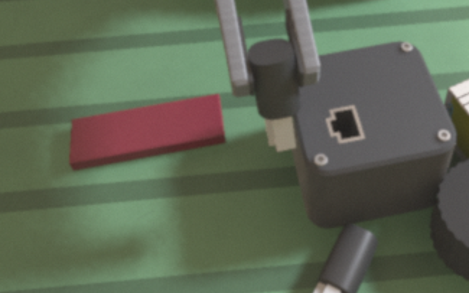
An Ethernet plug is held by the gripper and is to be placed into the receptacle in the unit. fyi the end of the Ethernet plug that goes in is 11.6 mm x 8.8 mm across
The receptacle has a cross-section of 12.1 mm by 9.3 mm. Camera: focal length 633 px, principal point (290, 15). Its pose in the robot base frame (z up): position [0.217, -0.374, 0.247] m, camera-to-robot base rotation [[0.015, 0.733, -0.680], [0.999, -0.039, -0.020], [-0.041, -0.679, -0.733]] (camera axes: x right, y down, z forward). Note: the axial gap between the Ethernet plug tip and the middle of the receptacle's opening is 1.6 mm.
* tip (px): (283, 138)
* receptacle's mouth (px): (347, 123)
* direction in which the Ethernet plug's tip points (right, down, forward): [0.11, 0.84, 0.54]
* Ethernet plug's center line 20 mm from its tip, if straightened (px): (280, 106)
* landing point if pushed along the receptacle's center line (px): (284, 141)

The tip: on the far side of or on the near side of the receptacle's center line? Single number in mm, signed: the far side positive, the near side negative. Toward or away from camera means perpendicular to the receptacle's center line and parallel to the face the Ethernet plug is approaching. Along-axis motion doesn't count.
-6.8

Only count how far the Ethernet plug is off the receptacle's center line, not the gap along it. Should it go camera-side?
No.

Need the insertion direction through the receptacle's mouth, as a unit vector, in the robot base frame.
[0.00, 0.00, -1.00]

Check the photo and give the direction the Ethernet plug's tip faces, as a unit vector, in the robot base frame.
[0.25, 0.06, -0.97]

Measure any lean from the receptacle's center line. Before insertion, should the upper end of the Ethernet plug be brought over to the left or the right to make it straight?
right

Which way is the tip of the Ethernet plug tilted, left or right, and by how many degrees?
Right, 4.0 degrees

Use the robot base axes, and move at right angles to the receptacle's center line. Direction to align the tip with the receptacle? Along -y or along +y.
+y

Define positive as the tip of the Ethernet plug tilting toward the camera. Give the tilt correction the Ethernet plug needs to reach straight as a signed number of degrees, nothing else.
-14.5

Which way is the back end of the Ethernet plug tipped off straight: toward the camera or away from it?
The back end is tipped away from the camera.
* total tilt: 15.0°
